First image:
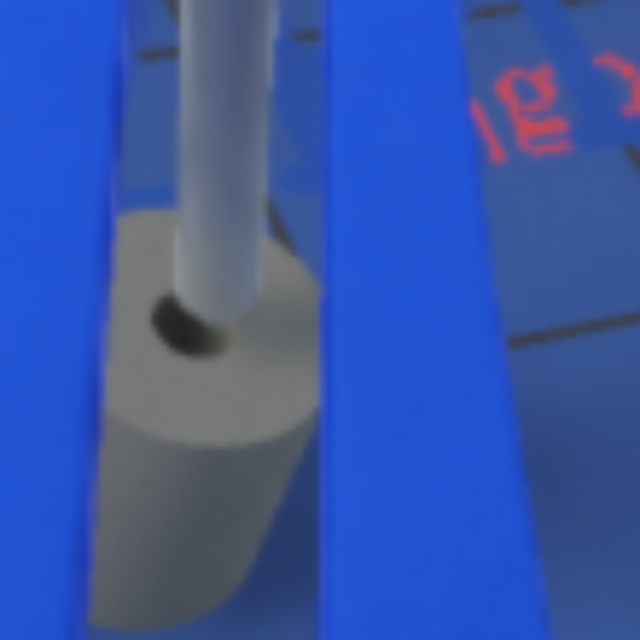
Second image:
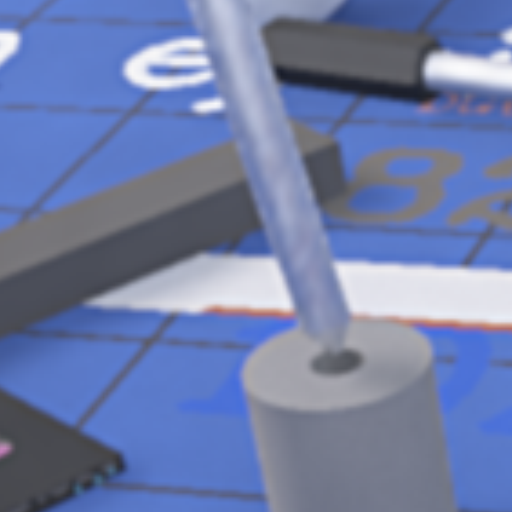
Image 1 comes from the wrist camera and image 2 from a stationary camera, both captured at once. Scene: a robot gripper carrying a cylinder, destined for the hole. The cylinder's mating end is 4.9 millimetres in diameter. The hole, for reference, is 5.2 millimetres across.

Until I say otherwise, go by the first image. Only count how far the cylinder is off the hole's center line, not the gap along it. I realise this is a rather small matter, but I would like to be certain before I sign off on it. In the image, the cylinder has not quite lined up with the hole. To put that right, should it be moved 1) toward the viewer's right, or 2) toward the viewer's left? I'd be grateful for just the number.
2
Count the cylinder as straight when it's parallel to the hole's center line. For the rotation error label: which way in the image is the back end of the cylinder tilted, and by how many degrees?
Left, 11.6°
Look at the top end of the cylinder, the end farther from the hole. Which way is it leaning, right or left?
Left
